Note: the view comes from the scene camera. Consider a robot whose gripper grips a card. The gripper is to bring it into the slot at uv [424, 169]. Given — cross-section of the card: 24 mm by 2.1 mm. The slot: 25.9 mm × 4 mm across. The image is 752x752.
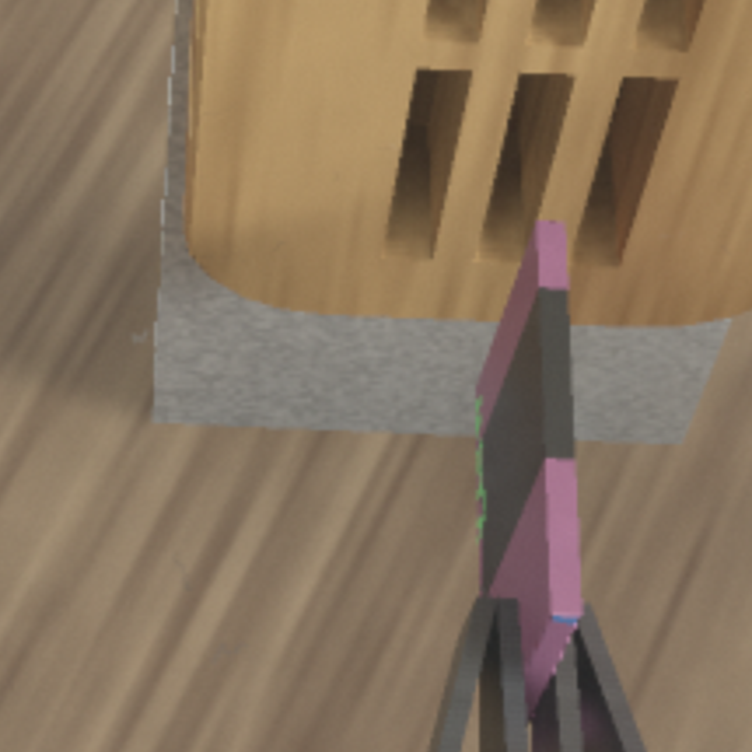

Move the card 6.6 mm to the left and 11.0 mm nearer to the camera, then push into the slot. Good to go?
Not yet. Swing the card's rear end 3 degrees further from the camera, pivoting on its leading end. Twist it 4 degrees anticlockwise, as seen from its rear end. Then make that move, and push it straight in.
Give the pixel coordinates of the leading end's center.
(518, 307)
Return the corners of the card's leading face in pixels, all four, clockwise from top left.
(536, 217), (565, 220), (501, 388), (475, 386)
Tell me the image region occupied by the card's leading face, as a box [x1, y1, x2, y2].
[475, 217, 565, 388]
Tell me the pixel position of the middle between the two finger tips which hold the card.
(523, 620)
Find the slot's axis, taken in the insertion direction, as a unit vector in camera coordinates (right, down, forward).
[0.04, -0.84, 0.55]
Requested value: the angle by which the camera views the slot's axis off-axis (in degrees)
57 degrees
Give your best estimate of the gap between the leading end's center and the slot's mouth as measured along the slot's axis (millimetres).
5.7 mm
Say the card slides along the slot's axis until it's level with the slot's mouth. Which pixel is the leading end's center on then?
(515, 243)
